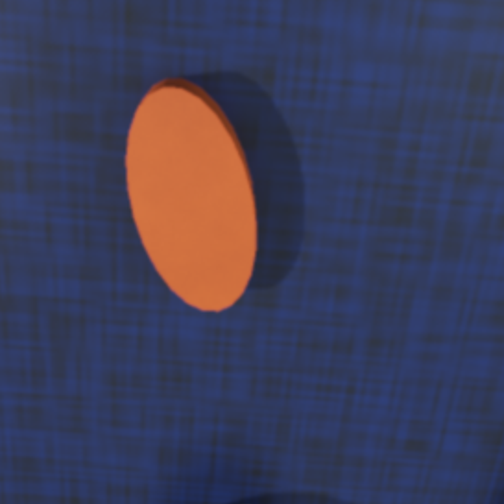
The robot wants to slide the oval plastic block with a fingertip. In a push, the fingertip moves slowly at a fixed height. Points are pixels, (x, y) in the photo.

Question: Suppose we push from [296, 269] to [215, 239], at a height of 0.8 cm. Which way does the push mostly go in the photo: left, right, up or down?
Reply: left

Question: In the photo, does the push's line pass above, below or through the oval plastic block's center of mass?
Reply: Below it

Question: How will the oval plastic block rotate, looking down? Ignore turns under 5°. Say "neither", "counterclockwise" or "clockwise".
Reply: clockwise
